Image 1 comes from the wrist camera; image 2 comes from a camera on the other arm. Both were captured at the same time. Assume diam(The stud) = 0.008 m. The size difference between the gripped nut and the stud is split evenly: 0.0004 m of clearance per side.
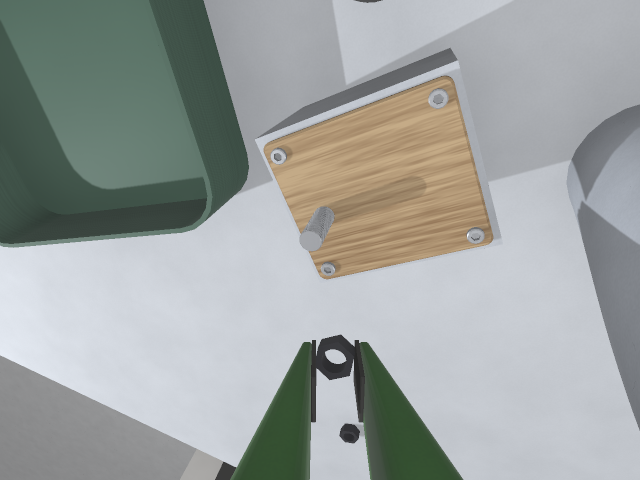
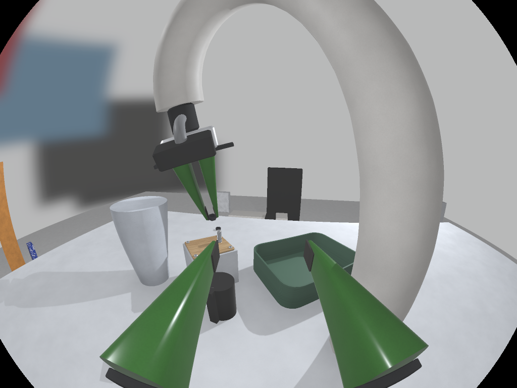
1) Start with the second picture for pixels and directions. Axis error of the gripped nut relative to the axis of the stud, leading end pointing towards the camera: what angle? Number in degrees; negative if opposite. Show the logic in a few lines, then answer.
If it were straight, the gripped nut would be seen about 70° from end-on
It's seen about 53° from end-on
Its rear end leans 70 - 53 = 17° towards the camera, so its leading end points away from the camera
So: -17
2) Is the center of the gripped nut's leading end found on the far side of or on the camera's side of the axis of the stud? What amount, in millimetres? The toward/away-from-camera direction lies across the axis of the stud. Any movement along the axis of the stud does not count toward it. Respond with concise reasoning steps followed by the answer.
The second picture: leading end at [212, 218], stud at [218, 230]
The first picture: leading end at [336, 352], stud at [310, 241]
Let g be the gap along the axis, d the offset away from the second picture's camera, and s the offset to the right in the second picture
s ≈ -9.5 mm
In the second picture it looks 21.8 mm out along the axis: 0.92 g + 0.4 d + 0.01 s = 21.8
In the first picture it looks 30.4 mm out along the axis: 0.53 g + 0.75 d + 0.4 s = 30.4
Solving: g = 5.7 mm, d = 41.5 mm
So: 41.5 mm to the far side
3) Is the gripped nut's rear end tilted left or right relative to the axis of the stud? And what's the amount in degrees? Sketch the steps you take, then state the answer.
Leading end at [212, 218]
10 mm back along its center line: [212, 214]
If it were straight, that would be at [212, 213]
The difference has a component of 0.3 px left
At about 0.55 px/mm, that's 0.3 / 0.55 = 0.5 mm
Its rear end leans asin(0.5 / 10) = 3° that way, so its leading end points right
So: 3° left
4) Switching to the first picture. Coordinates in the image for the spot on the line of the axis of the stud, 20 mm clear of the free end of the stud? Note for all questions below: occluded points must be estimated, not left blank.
[292, 273]
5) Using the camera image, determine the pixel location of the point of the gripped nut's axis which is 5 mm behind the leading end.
[334, 358]
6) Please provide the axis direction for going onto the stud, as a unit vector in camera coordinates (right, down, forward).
[0.24, -0.46, 0.85]
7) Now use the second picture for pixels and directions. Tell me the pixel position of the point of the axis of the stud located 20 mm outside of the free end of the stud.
[218, 218]
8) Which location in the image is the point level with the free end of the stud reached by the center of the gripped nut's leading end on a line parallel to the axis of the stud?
[212, 221]
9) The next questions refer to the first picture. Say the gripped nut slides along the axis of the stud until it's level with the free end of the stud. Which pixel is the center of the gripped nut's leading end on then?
[340, 341]
